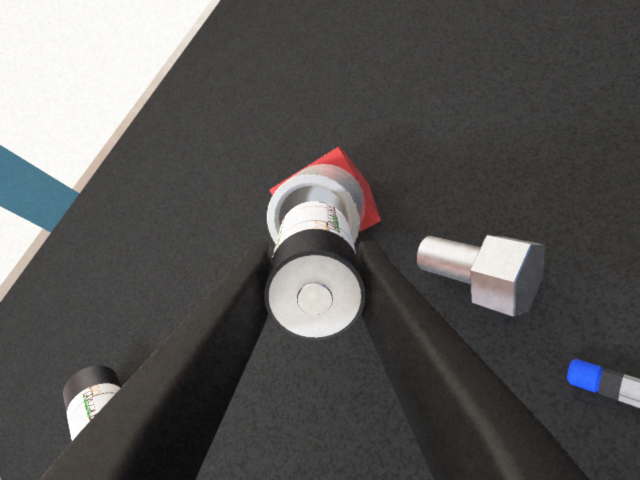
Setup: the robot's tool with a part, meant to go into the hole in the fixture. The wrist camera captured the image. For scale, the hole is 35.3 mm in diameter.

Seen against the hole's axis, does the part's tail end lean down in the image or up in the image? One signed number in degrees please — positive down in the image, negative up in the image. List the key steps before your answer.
Tip at (314, 235)
50 mm back along its center line: (314, 282)
If it were straight, that would be at (286, 280)
The difference has a component of 1.4 px down in the image
At about 2.59 px/mm, that's 1.4 / 2.59 = 0.5 mm
Its tail end leans asin(0.5 / 50) = 1° that way, so its tip points up in the image
Answer: 1
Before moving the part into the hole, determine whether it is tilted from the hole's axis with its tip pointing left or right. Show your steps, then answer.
Tip at (314, 235)
50 mm back along its center line: (314, 282)
If it were straight, that would be at (286, 280)
The difference has a component of 27.8 px right
At about 2.79 px/mm, that's 27.8 / 2.79 = 10.0 mm
Its tail end leans asin(10.0 / 50) = 12° that way, so its tip points left
Answer: Left
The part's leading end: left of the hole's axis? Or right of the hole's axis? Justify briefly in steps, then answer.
Tip at (314, 235), hole at (312, 221)
Gap along the axis ≈ 11.1 mm
Pushed straight in, it lands at (319, 228)
Its miss has a component of 7.1 px right
Scale that way ≈ 1.98 px/mm
Offset = 7.1 / 1.98 = 3.6 mm
Answer: Right
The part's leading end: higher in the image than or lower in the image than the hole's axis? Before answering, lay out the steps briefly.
Tip at (314, 235), hole at (312, 221)
Gap along the axis ≈ 11.1 mm
Pushed straight in, it lands at (319, 228)
Its miss has a component of 5.9 px down in the image
Scale that way ≈ 1.93 px/mm
Offset = 5.9 / 1.93 = 3.1 mm
Answer: Lower
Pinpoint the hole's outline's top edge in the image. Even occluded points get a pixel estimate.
(312, 186)
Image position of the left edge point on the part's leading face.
(279, 235)
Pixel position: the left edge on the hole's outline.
(278, 219)
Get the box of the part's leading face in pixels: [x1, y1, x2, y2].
[279, 201, 349, 267]
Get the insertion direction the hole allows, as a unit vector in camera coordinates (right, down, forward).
[0.20, -0.33, 0.92]
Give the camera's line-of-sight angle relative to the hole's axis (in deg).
20°
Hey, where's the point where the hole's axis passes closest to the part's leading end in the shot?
(307, 228)
